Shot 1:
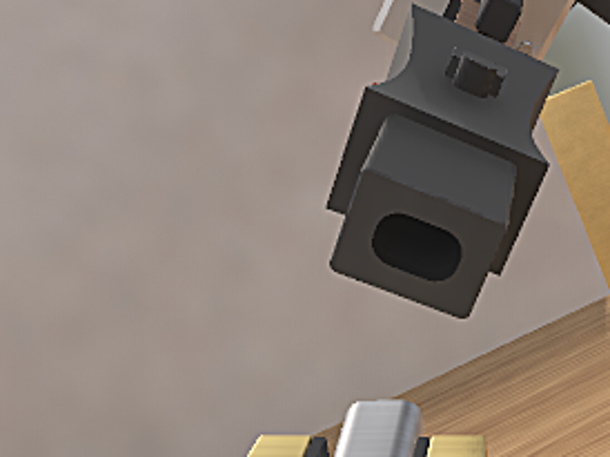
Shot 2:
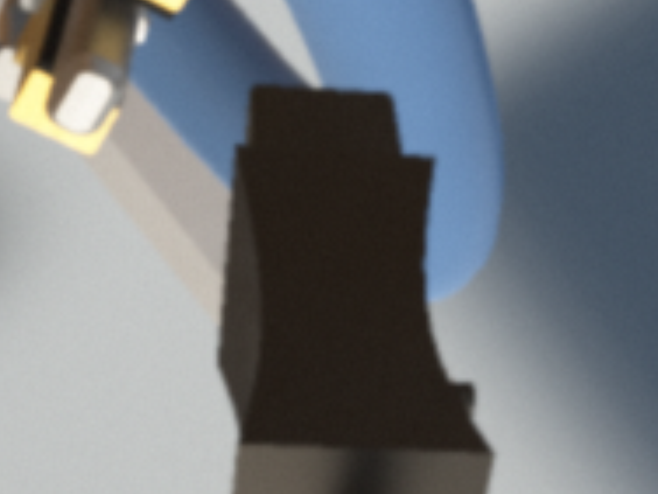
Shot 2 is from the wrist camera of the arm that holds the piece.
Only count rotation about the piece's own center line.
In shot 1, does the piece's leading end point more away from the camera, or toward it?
Toward

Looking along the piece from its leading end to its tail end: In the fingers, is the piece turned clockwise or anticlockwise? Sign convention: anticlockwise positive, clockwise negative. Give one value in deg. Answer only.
6.4

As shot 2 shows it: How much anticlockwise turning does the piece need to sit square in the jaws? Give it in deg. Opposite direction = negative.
6.4
